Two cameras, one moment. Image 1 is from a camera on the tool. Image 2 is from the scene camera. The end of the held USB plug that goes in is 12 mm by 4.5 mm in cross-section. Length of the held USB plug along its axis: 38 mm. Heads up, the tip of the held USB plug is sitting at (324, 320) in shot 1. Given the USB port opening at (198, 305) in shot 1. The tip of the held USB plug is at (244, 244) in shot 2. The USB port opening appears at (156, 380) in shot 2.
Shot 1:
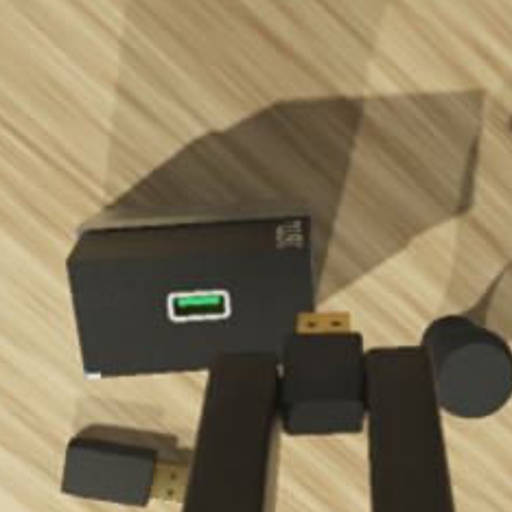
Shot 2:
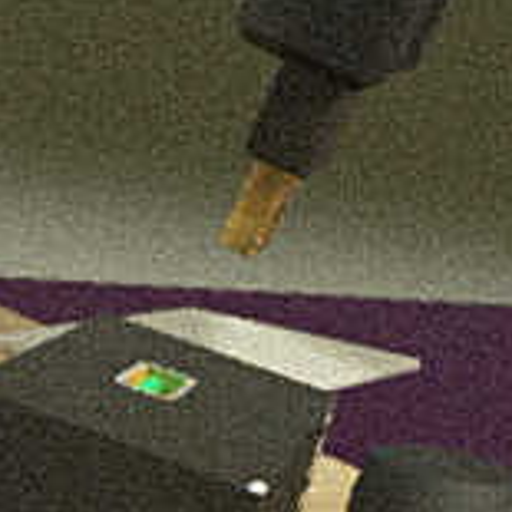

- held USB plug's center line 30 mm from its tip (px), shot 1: (323, 394)
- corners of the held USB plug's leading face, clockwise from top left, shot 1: (297, 312), (350, 310), (350, 327), (299, 329)
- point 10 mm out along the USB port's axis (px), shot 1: (196, 321)
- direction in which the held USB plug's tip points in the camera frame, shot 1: [-0.01, -0.55, 0.84]
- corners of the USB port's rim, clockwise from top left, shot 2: (120, 381), (147, 364), (191, 380), (166, 398)
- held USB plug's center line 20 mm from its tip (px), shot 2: (312, 101)
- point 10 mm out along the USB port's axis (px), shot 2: (182, 296)
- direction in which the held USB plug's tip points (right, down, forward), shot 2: [-0.38, 0.89, 0.23]
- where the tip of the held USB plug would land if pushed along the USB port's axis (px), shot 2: (212, 346)
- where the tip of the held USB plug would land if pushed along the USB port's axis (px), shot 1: (321, 299)

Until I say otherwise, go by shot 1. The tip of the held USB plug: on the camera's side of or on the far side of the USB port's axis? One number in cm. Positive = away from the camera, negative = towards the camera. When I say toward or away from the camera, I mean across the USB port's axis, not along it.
-0.22

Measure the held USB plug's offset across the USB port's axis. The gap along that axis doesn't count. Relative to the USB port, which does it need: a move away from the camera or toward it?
away

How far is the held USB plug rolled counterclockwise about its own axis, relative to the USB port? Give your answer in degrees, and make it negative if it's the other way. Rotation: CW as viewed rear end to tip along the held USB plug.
0.0

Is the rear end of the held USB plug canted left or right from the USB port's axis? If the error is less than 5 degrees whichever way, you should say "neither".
neither

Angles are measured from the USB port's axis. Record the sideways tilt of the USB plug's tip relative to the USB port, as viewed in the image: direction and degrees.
Right, 3.3°

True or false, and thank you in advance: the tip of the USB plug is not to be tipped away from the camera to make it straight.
False
